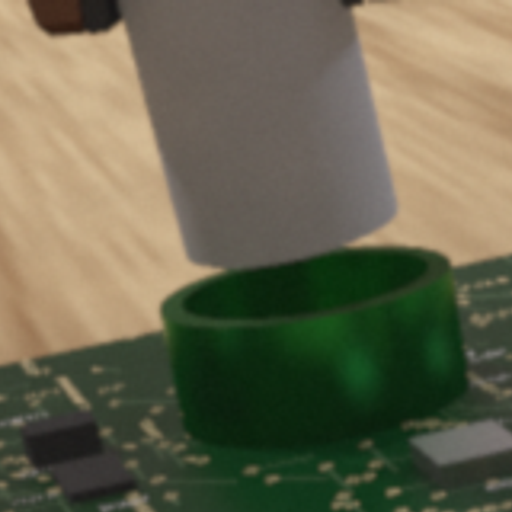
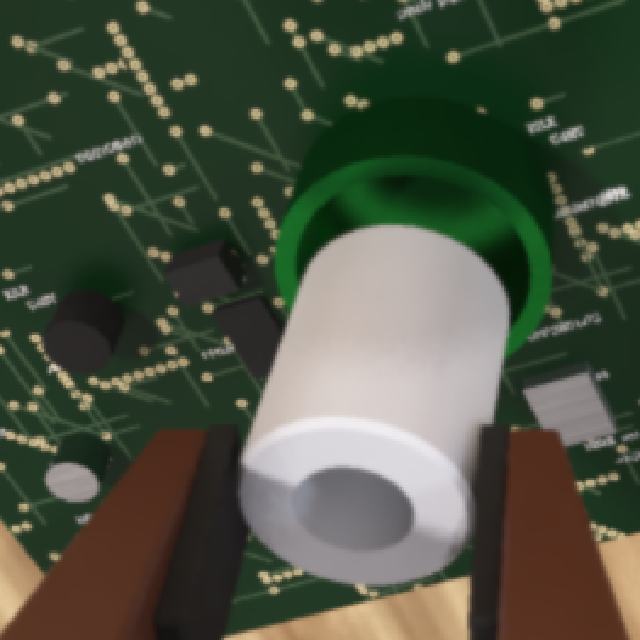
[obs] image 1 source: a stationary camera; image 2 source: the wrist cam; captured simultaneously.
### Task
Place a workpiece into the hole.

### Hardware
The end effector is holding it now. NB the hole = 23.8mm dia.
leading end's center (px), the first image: (292, 230)
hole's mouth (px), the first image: (305, 284)
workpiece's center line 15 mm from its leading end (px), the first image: (253, 74)
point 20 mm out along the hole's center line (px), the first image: (267, 73)
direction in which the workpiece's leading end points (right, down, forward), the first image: [0.19, 0.88, 0.44]
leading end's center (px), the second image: (405, 308)
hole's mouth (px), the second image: (413, 274)
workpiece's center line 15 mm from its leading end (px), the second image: (377, 415)
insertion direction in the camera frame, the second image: [0.03, -0.55, 0.84]
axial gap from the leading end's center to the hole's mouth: 5.3 mm
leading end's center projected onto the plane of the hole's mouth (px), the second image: (410, 276)
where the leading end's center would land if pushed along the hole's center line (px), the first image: (302, 285)
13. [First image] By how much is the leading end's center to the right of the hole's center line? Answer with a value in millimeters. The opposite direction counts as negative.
-0.3
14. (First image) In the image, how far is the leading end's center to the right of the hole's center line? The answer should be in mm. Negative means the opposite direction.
-0.3
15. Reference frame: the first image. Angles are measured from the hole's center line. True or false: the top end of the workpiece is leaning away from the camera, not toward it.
False
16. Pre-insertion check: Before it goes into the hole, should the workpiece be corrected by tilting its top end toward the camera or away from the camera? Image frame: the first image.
Its top end should be tilted 3° away from the camera.
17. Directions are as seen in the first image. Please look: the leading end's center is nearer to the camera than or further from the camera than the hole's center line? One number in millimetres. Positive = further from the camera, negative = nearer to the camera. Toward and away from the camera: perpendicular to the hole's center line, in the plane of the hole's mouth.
-0.3
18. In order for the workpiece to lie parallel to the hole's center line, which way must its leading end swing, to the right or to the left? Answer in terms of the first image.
left
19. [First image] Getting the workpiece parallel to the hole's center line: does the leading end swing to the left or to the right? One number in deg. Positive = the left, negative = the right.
4
